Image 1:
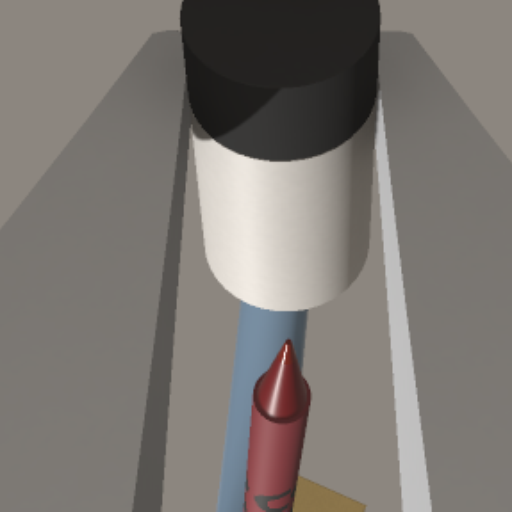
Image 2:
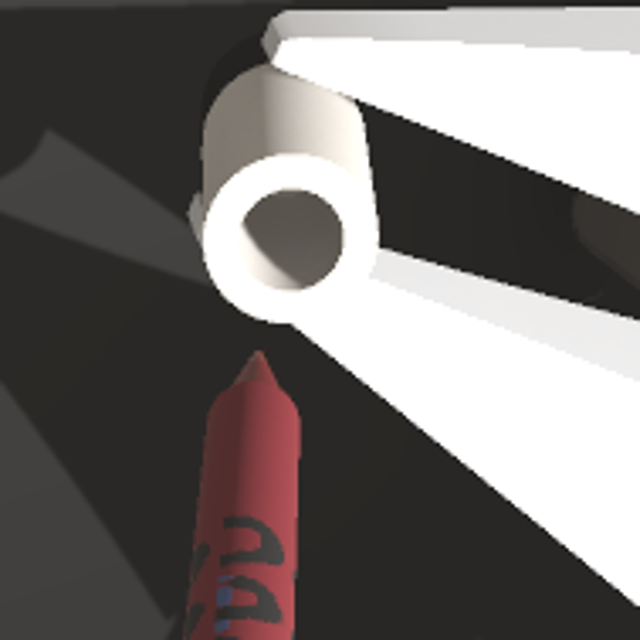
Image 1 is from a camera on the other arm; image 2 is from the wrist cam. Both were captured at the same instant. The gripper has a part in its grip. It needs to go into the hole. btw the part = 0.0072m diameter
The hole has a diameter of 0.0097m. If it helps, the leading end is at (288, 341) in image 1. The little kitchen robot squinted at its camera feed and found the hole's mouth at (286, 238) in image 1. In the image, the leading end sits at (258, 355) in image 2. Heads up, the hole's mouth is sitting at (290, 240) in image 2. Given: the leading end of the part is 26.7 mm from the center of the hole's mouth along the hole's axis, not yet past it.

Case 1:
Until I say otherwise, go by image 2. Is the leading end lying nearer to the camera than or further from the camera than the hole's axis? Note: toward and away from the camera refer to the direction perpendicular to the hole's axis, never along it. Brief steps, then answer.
Image 2: leading end at (258, 355), hole at (290, 240)
Image 1: leading end at (288, 341), hole at (286, 238)
Let g be the gap along the axis, d the offset away from image 2's camera, and s the offset to the right in image 2
s ≈ -3.4 mm
In image 2 it looks 8.7 mm out along the axis: 0.4 g + 0.92 d + 0.02 s = 8.7
In image 1 it looks 11.5 mm out along the axis: 0.56 g + 0.4 d + 0.73 s = 11.5
Solving: g = 26.3 mm, d = -1.9 mm
=> Nearer
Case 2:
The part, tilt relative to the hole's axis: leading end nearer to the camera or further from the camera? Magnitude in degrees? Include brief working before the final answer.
If it were straight, the part would be seen about 26° from end-on
It's seen about 20° from end-on
Its rear end leans 26 - 20 = 6° nearer to the camera, so its leading end points further from the camera
=> Further, 6 degrees
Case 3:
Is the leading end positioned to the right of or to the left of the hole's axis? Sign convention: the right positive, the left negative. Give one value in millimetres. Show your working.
Leading end at (258, 355), hole at (290, 240)
Gap along the axis ≈ 26.7 mm
Pushed straight in, it lands at (251, 221)
Its miss has a component of 37.7 px to the left
Scale that way ≈ 11.03 px/mm
Offset = 37.7 / 11.03 = 3.4 mm
=> -3.4
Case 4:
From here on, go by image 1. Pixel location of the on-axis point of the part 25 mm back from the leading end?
(278, 426)
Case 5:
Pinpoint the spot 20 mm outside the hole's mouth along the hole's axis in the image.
(289, 343)
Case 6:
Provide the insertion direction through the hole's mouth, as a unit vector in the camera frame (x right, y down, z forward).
[-0.02, -0.72, -0.70]
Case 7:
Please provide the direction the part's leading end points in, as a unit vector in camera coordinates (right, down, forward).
[0.05, -0.66, -0.75]
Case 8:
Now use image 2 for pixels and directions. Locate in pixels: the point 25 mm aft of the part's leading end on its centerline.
(249, 477)
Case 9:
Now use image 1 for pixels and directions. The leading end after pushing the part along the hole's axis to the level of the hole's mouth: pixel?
(284, 204)
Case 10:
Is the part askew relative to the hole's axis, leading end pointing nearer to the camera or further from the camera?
Nearer
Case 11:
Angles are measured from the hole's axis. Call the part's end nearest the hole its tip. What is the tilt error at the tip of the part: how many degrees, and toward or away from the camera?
5° toward the camera
